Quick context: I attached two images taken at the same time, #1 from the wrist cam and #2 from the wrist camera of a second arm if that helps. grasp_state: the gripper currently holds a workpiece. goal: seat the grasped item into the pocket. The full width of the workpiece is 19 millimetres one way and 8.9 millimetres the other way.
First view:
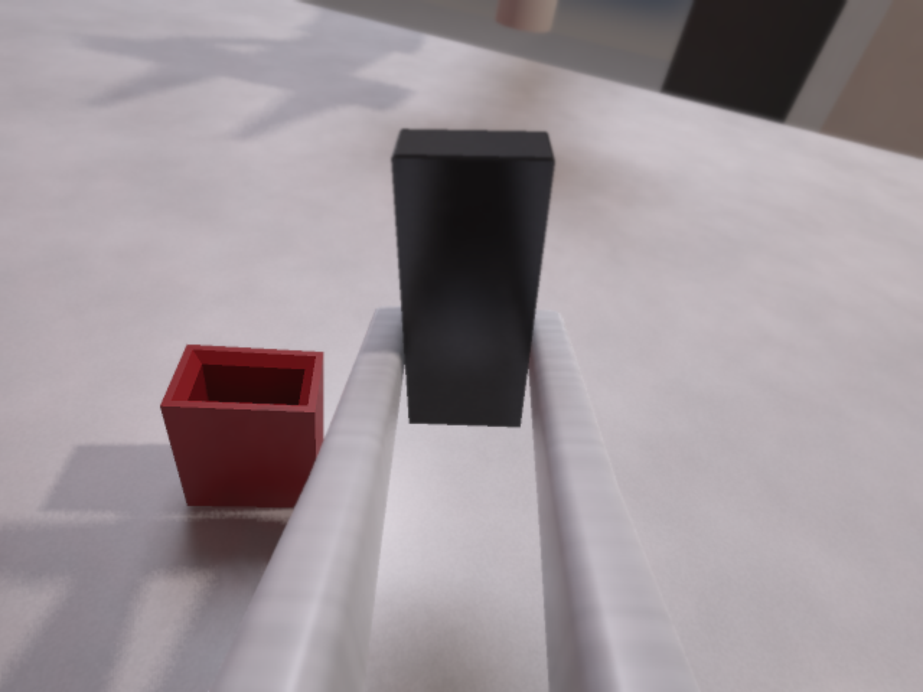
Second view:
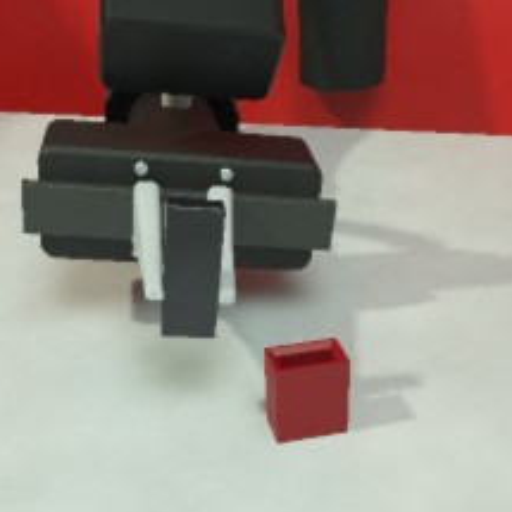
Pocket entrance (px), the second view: (306, 354)
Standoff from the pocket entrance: 0.008 m
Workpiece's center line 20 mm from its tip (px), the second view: (190, 280)
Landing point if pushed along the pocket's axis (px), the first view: (458, 437)
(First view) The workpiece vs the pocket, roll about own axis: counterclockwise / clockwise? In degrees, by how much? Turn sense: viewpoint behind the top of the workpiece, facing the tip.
7° clockwise
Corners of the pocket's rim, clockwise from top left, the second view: (275, 351), (329, 343), (337, 357), (282, 365)
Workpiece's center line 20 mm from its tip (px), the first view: (467, 318)
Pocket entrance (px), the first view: (248, 376)
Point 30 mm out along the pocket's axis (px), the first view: (231, 241)
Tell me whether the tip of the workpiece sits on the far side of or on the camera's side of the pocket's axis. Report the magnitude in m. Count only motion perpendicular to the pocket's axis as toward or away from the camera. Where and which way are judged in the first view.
0.014 m to the camera's side
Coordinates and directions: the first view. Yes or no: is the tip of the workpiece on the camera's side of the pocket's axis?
Yes
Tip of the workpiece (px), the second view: (187, 332)
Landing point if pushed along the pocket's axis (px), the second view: (189, 351)
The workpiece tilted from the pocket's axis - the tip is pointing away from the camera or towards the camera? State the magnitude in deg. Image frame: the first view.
0°
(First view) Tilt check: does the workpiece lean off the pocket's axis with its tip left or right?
Right
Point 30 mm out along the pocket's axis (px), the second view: (306, 277)
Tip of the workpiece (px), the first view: (465, 407)
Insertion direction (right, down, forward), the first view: [-0.14, 0.76, 0.63]
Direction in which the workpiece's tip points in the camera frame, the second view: [-0.11, 0.83, 0.55]
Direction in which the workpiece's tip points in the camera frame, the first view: [0.00, 0.76, 0.65]
